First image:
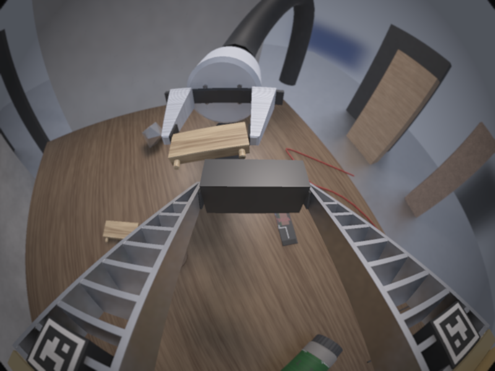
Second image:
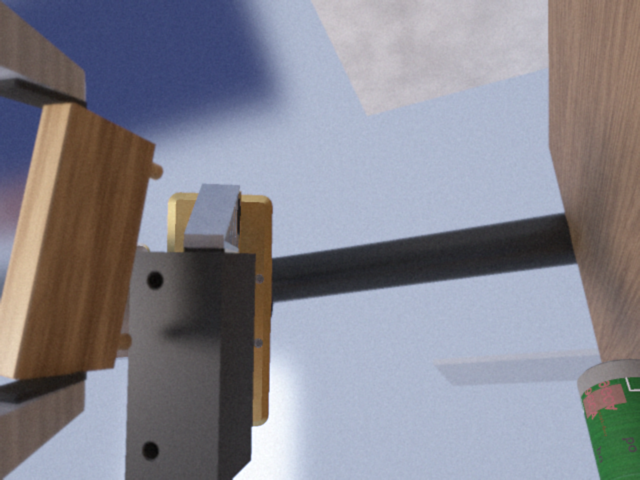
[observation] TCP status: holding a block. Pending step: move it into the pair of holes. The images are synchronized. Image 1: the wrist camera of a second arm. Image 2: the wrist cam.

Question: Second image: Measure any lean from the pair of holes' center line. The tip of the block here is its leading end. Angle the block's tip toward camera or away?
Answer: away
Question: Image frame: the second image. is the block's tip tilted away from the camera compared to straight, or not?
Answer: no
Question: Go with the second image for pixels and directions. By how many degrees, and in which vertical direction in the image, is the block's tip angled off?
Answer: 8° down
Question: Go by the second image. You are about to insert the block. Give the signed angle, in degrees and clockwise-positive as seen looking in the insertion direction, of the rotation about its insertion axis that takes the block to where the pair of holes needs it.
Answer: -5°
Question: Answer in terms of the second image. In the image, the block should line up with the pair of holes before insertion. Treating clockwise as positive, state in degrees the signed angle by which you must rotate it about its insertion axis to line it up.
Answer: -5°
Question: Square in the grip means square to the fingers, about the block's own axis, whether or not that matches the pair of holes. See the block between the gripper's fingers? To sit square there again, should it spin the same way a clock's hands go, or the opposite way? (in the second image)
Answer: It should spin the opposite way to a clock's hands, by 5°.
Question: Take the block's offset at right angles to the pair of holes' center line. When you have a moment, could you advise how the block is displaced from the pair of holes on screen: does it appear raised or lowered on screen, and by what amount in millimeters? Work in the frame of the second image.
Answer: Raised, 28 mm
